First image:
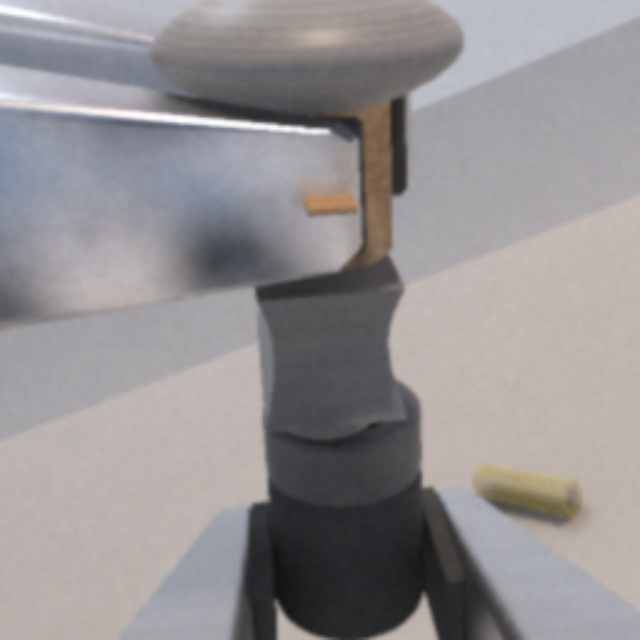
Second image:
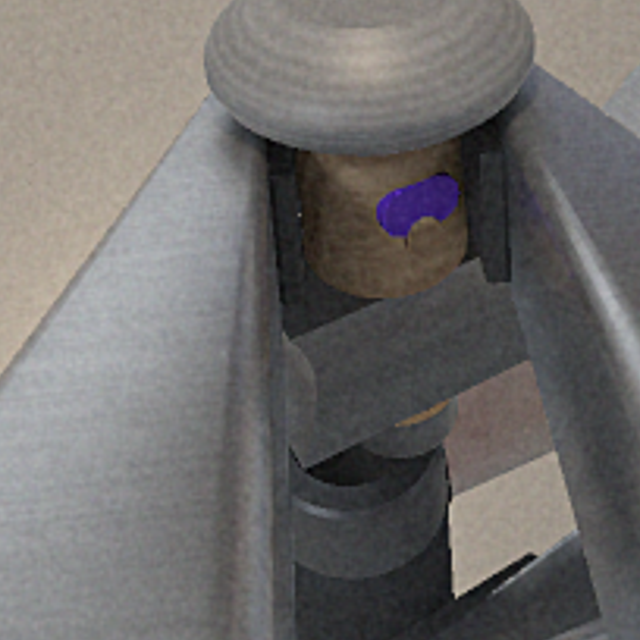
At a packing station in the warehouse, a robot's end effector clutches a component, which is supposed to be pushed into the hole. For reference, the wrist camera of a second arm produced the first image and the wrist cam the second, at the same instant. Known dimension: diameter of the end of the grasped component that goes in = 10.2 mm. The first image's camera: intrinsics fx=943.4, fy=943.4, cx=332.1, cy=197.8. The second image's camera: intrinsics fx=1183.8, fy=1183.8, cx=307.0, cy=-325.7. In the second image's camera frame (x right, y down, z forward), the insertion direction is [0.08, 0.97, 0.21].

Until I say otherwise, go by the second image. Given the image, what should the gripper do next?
Shift the component 0.4 cm left. Then guide it straight in.
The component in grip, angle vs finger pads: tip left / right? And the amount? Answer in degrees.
Right, 1°
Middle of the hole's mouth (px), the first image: (341, 404)
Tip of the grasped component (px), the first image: (326, 411)
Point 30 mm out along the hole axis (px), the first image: (327, 115)
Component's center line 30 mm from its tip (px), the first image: (310, 105)
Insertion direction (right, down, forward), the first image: [0.04, 0.95, 0.31]
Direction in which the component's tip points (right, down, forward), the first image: [0.04, 0.95, 0.30]
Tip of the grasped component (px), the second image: (400, 409)
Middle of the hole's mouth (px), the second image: (349, 431)
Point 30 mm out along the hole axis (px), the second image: (322, 124)
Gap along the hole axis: 0.2 cm
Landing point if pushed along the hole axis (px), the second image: (401, 427)
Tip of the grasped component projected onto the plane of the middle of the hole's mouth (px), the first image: (327, 428)
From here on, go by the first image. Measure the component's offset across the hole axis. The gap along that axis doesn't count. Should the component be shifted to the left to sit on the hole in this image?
No
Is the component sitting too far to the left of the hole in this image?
Yes
